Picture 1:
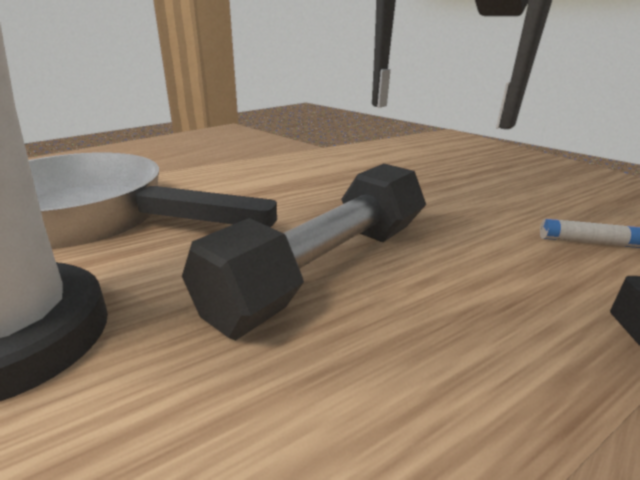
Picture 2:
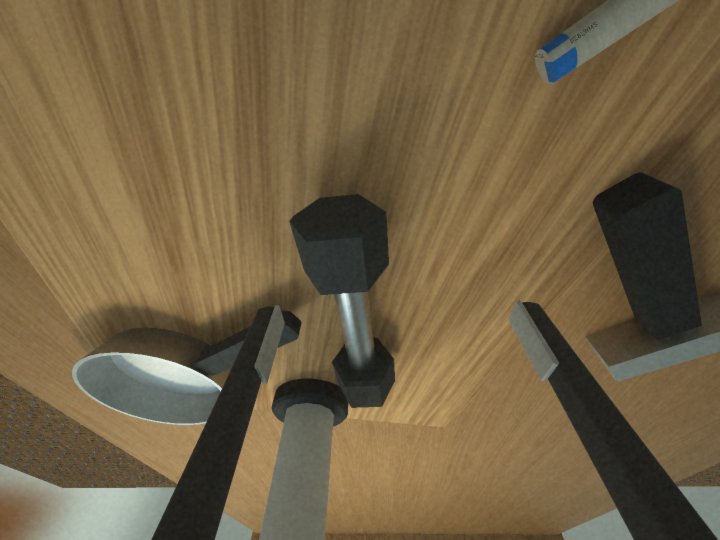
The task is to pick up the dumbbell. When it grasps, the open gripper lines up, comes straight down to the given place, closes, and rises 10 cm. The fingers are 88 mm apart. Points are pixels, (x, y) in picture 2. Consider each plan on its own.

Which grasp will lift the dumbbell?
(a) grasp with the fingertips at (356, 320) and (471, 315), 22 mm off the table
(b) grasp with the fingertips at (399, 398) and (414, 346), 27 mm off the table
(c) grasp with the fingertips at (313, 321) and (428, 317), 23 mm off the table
(c)

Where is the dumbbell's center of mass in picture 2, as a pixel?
(355, 321)
